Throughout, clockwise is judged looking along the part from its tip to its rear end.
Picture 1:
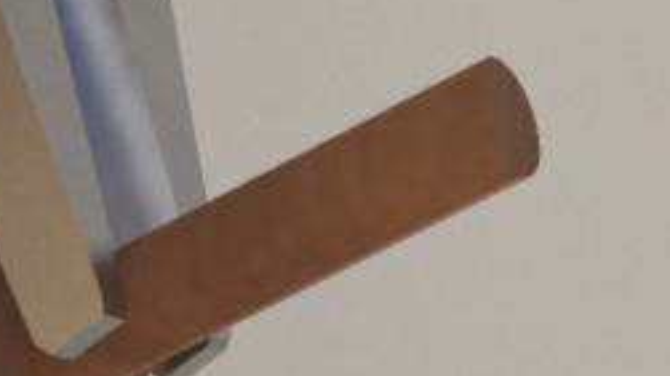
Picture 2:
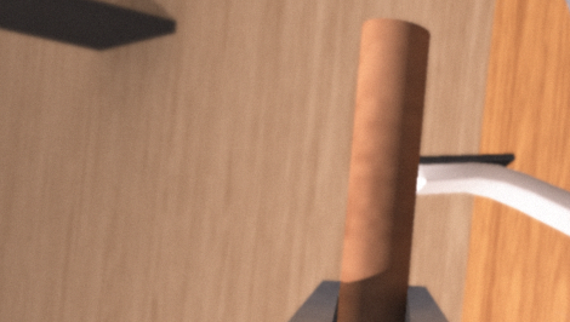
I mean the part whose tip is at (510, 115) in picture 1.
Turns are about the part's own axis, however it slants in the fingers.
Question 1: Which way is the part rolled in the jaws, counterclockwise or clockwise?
Clockwise
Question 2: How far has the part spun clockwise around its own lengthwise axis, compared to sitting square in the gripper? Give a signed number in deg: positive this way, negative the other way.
18
